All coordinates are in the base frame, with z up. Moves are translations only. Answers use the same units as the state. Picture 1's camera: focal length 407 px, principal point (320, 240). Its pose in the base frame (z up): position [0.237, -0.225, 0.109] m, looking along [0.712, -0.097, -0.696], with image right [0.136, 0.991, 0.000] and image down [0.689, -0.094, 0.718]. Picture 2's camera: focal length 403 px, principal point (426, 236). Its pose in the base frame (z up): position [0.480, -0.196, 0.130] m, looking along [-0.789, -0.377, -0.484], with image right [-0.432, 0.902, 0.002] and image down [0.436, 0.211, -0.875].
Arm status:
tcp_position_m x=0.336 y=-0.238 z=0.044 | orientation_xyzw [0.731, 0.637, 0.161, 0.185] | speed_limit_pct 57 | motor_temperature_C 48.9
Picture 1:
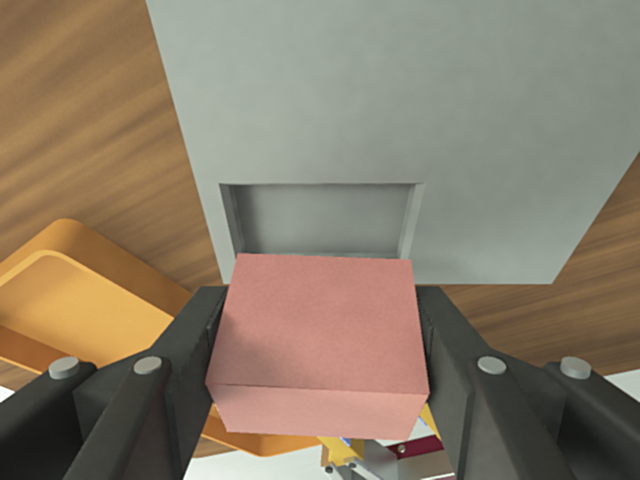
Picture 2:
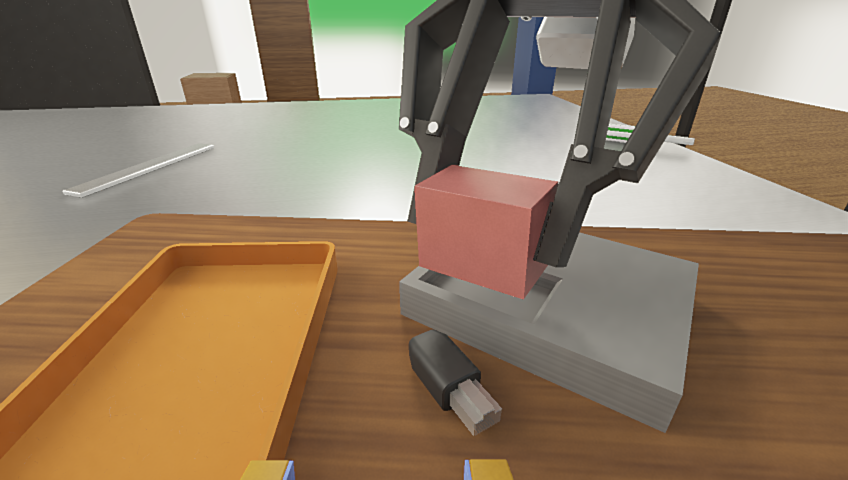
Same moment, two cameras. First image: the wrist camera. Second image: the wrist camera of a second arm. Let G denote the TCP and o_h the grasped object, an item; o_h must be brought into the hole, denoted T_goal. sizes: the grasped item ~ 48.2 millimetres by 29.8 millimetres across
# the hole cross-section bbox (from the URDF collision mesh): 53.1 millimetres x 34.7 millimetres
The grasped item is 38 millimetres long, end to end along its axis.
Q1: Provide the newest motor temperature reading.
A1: 48.9 C
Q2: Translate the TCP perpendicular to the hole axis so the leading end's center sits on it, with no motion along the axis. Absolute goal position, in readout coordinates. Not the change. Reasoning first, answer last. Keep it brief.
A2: Now at x=0.336 y=-0.238 z=0.044
Move by x=-0.010 y=0.001 z=0.000
x: 0.336 - 0.010 = 0.326
y: -0.238 + 0.001 = -0.237
z: 0.044 + 0.000 = 0.044
Answer: x=0.326 y=-0.237 z=0.044
